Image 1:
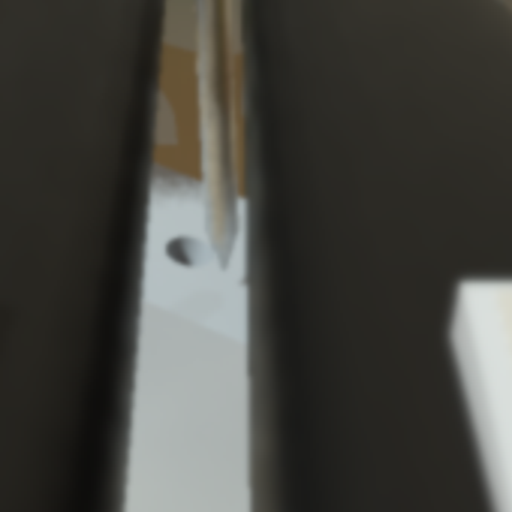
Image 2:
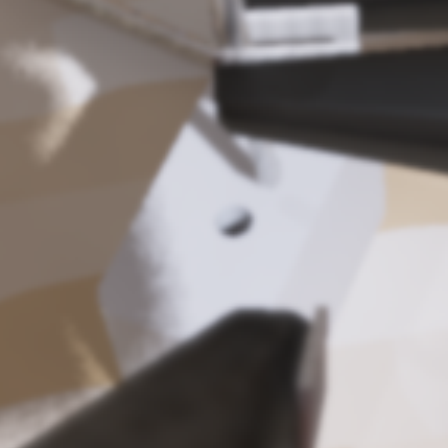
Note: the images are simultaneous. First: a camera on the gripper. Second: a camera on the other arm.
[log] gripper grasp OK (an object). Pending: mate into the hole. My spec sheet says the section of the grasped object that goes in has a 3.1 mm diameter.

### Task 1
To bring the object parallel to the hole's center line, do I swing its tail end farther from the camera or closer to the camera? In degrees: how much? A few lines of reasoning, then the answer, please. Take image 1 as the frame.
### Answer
If it were straight, the object would be seen about 53° from end-on
It's seen about 54° from end-on
Its tail end leans 54 - 53 = 1° farther from the camera, so its bottom points closer to the camera
Answer: closer, 1°
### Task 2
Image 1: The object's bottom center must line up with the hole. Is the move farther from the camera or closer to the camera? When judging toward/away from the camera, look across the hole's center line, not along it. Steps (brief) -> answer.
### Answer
Image 1: bottom at (223, 269), hole at (189, 251)
Image 2: bottom at (273, 189), hole at (234, 221)
Let g be the gap along the axis, d the offset away from image 1's camera, and s the offset to the right in image 1
s ≈ 3.5 mm
In image 1 it looks -1.0 mm out along the axis: 0.8 g + 0.6 d - 0.01 s = -1.0
In image 2 it looks 5.3 mm across the axis (right is positive): -0.97 d + 0.24 s = 5.3
Solving: g = 2.2 mm, d = -4.6 mm
Answer: farther
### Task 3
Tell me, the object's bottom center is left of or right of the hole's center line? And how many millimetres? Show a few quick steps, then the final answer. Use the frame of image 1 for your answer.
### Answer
Bottom at (223, 269), hole at (189, 251)
Gap along the axis ≈ 2.3 mm
Pushed straight in, it lands at (219, 288)
Its miss has a component of 37.2 px right
Scale that way ≈ 10.63 px/mm
Offset = 37.2 / 10.63 = 3.5 mm
Answer: right, 3.5 mm
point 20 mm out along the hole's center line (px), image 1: (226, 75)
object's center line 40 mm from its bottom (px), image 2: (237, 47)
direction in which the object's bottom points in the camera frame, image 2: [0.02, 0.31, 0.95]
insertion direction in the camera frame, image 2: [0.00, 0.51, 0.86]
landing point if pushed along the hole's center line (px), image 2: (274, 199)
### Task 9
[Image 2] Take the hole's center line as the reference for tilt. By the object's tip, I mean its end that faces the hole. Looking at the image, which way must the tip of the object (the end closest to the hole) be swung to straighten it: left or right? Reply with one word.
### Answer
left
